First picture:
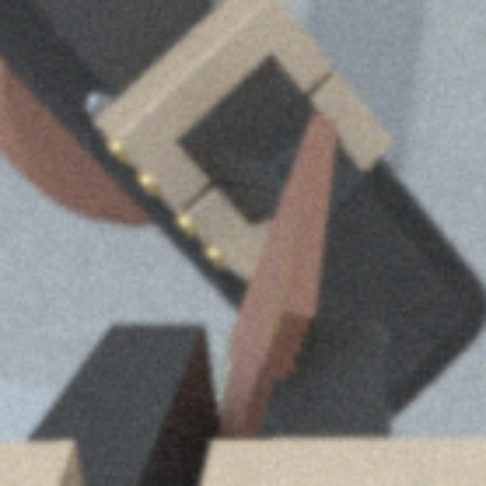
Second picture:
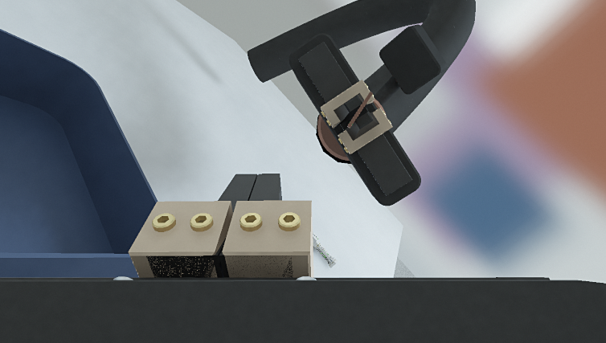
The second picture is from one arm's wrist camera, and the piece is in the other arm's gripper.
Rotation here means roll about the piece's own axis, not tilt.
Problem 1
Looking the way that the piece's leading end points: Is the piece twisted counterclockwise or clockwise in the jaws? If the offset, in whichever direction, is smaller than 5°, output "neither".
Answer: clockwise
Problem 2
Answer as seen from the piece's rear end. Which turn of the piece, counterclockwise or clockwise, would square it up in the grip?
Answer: counterclockwise
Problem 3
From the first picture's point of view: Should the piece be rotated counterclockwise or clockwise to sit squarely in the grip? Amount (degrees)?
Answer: counterclockwise, 23°
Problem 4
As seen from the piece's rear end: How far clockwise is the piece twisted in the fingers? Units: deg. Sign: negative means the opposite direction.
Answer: 23
